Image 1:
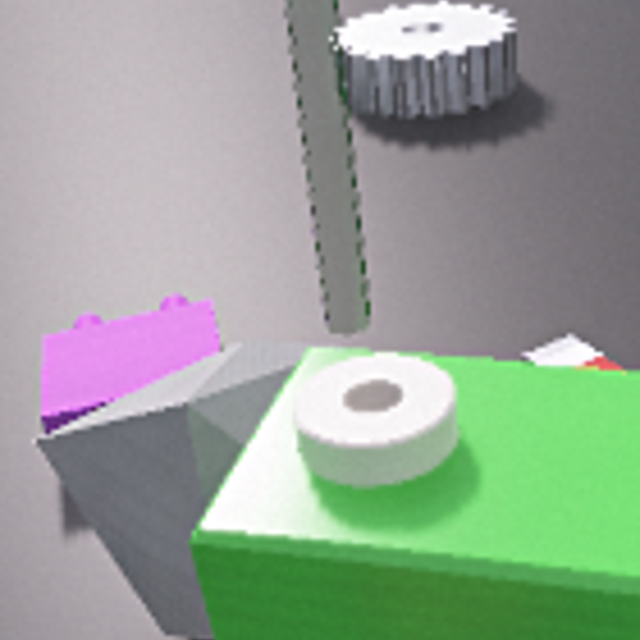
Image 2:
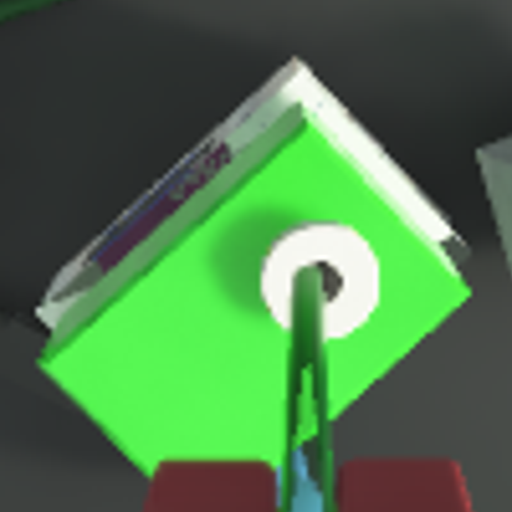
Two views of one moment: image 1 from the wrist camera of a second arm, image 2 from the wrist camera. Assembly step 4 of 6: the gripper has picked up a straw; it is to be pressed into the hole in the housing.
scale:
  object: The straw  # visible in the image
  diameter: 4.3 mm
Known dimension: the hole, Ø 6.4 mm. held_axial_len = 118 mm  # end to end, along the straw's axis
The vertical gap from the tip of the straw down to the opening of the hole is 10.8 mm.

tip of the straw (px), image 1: (348,322)
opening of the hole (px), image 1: (372,396)
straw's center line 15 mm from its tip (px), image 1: (332,182)
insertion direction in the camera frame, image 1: [0.08, 0.72, 0.69]
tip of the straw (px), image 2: (307,280)
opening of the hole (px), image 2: (320,283)
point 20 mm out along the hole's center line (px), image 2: (326,314)
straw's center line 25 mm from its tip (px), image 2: (307,322)
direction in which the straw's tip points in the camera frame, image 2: [0.00, 0.00, 1.00]
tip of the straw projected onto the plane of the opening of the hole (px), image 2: (304,265)
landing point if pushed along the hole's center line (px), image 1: (361,415)
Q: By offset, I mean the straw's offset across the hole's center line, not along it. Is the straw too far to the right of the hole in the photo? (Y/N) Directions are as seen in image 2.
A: N
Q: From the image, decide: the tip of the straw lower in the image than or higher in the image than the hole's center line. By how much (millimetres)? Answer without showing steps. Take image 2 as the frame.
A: higher, 3 mm
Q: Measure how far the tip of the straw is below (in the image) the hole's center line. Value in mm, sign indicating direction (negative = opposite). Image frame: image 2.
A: -3
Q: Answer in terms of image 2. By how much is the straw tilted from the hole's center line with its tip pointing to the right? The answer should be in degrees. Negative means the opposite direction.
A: 2
